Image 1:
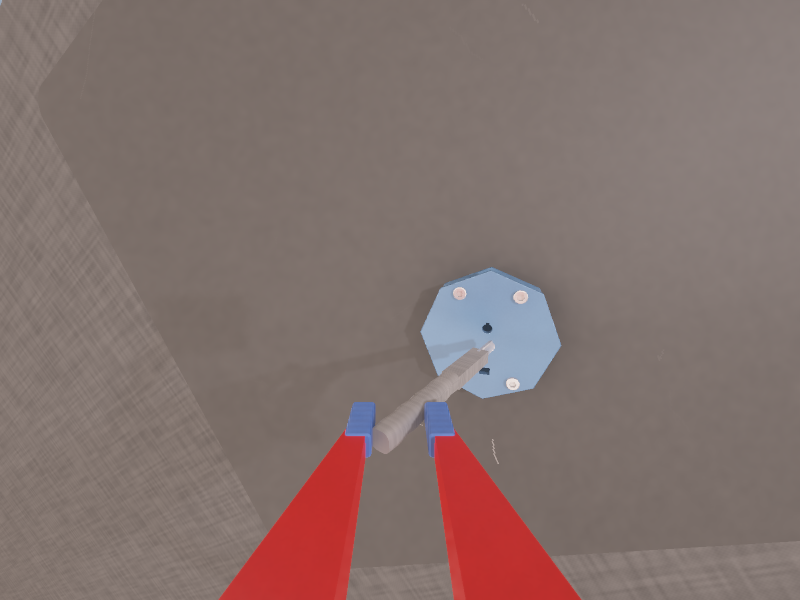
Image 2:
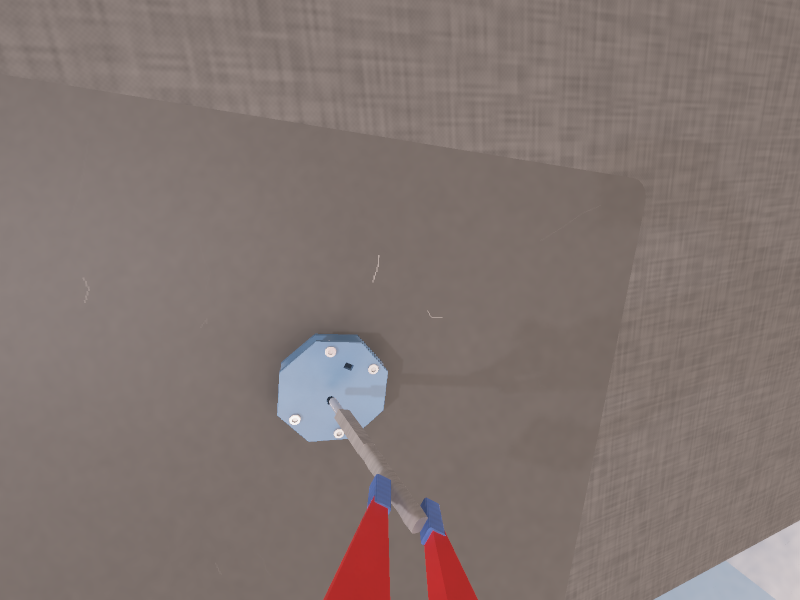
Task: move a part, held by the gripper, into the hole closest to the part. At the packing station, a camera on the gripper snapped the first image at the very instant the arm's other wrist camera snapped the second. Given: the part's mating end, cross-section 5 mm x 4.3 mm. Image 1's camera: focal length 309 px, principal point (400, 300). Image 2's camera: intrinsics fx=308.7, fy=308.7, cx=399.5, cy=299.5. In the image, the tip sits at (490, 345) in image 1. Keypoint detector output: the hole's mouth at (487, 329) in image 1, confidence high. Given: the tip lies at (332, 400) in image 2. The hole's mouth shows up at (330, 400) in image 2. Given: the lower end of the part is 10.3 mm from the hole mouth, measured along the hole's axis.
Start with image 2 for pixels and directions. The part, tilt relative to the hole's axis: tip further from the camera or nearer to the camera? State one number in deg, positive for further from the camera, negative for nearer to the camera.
-11
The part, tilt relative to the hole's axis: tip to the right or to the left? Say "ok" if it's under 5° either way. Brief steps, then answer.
Tip at (332, 400)
50 mm back along its center line: (378, 465)
If it were straight, that would be at (342, 462)
The difference has a component of 35.2 px to the right
At about 2.42 px/mm, that's 35.2 / 2.42 = 14.5 mm
Its tail end leans asin(14.5 / 50) = 17° that way, so its tip points to the left
=> Left
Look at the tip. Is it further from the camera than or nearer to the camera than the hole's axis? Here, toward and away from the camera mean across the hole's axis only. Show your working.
Image 2: tip at (332, 400), hole at (330, 400)
Image 1: tip at (490, 345), hole at (487, 329)
Let g be the gap along the axis, d the offset away from image 2's camera, and s the offset to the right in image 2
s ≈ 0.9 mm
In image 2 it looks 0.5 mm out along the axis: 0.49 g + 0.87 d = 0.5
In image 1 it looks 7.7 mm out along the axis: 0.32 g - 0.77 d + 0.56 s = 7.7
Solving: g = 10.1 mm, d = -5.1 mm
=> Nearer
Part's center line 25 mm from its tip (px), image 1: (467, 365)
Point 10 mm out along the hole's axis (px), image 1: (486, 335)
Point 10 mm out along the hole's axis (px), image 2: (332, 408)
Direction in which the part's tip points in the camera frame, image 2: [-0.56, -0.32, 0.76]
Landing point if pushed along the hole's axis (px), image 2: (331, 391)
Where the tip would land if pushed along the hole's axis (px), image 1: (491, 338)
